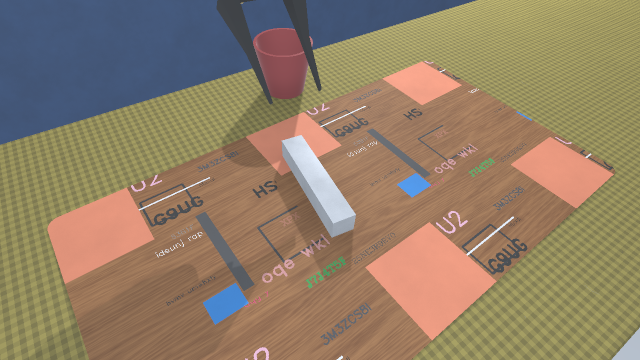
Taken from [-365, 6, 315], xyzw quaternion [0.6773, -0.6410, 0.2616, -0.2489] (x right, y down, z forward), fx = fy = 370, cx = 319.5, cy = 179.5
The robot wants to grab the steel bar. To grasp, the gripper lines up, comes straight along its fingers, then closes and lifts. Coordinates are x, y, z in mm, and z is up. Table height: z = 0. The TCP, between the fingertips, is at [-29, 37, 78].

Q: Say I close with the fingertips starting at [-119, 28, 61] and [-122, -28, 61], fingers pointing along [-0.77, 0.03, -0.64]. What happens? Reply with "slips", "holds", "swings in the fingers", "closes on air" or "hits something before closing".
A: closes on air
